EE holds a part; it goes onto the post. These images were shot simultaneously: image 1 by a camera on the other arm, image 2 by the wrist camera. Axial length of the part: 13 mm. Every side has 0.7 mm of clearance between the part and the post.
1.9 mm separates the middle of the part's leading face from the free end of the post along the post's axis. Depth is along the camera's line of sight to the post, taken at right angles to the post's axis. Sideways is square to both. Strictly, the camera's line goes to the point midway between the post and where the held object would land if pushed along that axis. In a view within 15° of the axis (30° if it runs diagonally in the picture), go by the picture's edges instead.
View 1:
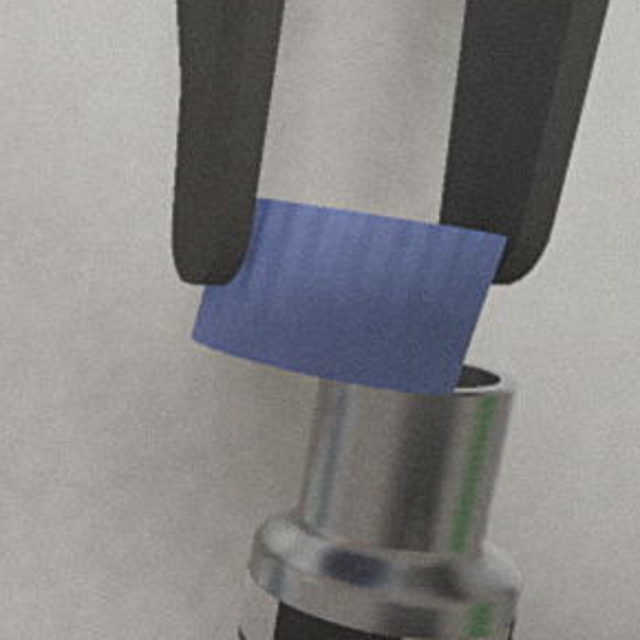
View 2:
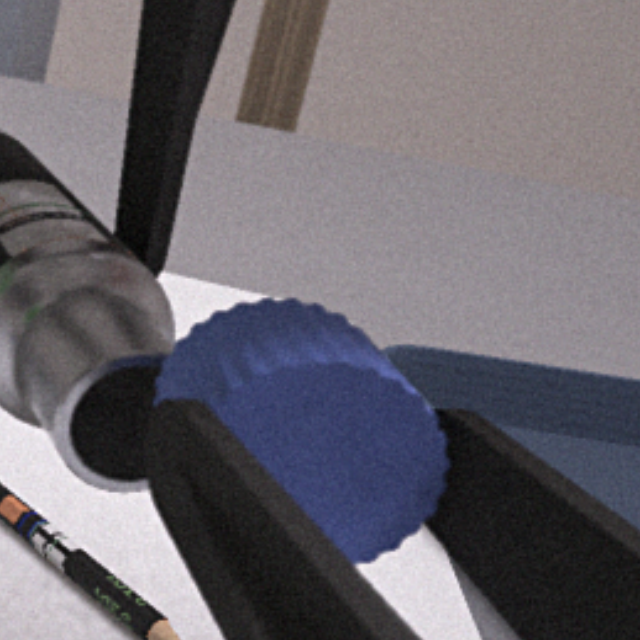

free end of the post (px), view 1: (417, 370)
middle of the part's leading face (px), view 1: (316, 362)
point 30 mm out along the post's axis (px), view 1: (482, 34)
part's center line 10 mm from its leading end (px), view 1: (349, 252)
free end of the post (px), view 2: (135, 424)
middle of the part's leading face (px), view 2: (268, 397)
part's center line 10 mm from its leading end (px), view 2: (302, 451)
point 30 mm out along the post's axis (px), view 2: (276, 618)
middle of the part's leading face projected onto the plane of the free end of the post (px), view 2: (259, 388)
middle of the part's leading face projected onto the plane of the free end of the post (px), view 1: (312, 382)
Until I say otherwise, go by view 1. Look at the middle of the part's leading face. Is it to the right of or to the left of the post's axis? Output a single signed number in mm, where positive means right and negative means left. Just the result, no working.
-8.4
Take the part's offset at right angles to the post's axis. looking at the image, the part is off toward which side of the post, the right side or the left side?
the left side
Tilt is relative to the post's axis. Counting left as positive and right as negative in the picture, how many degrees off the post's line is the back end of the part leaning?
-7°
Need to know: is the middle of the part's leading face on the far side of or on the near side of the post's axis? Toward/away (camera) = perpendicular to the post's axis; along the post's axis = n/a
near side
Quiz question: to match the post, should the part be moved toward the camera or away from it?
Away from it
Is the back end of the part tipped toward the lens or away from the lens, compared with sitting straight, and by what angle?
Away from the lens, 6°
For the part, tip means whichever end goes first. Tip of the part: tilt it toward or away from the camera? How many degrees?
Away, 6°
